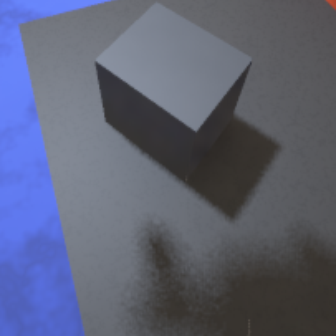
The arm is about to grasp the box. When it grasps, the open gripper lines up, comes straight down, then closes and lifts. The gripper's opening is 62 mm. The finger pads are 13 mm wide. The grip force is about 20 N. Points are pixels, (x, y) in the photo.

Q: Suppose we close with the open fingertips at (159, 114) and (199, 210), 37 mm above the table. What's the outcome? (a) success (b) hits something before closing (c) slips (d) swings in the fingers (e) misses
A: b
